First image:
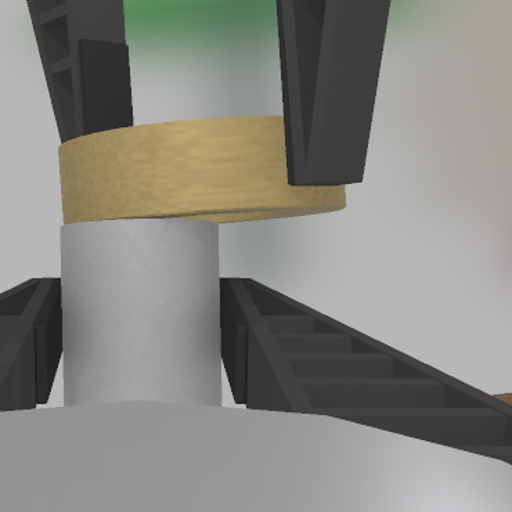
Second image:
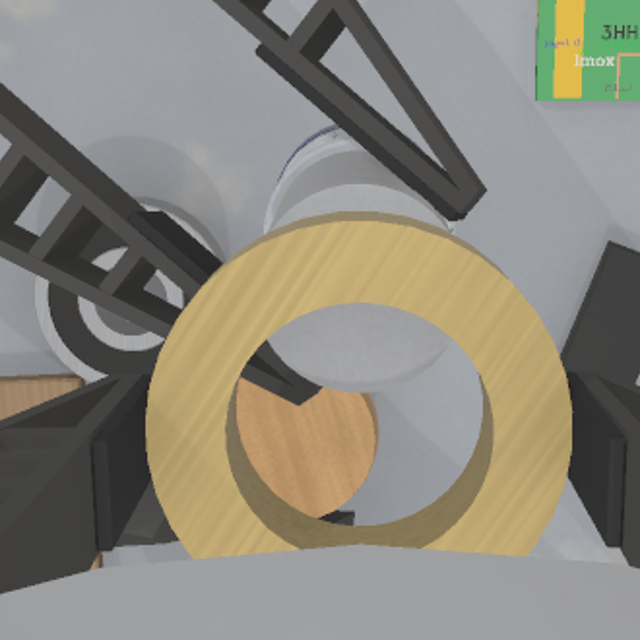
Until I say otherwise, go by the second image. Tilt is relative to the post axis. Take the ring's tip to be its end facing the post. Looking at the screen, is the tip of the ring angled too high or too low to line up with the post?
Too low
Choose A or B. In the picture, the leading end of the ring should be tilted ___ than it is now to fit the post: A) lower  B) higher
B
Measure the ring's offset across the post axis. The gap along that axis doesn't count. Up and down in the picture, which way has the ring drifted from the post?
Down
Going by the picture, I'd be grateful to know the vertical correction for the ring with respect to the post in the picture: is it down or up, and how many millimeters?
Up, 14.4 mm
